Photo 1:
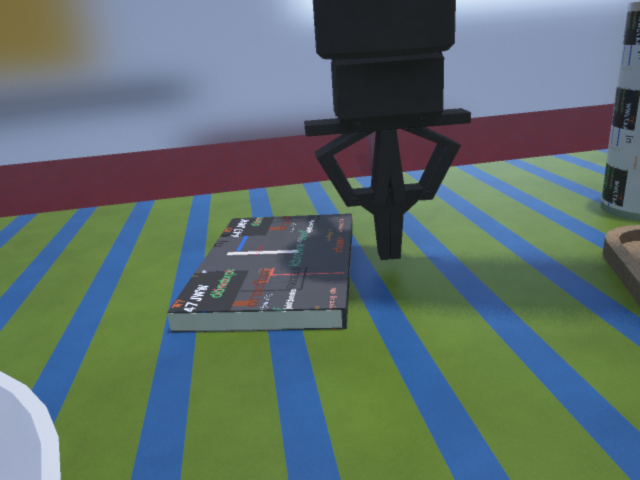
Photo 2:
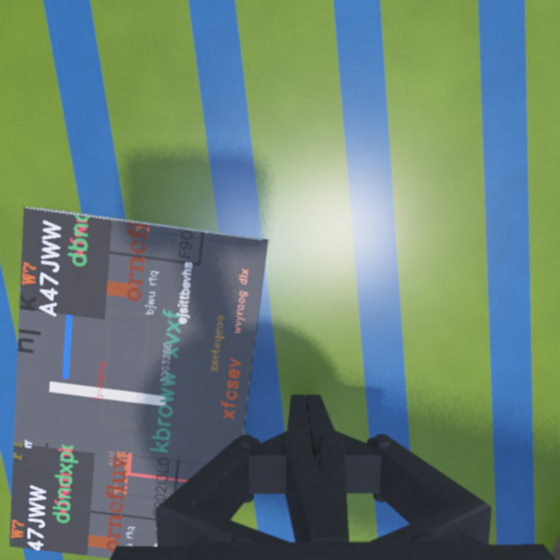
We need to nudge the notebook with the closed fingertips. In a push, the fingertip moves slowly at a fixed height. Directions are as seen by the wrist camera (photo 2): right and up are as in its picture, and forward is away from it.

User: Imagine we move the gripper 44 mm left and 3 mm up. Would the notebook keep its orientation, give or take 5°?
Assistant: Yes.

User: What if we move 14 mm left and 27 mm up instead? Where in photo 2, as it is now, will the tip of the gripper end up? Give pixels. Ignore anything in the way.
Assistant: (270, 340)

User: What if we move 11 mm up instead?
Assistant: (305, 381)
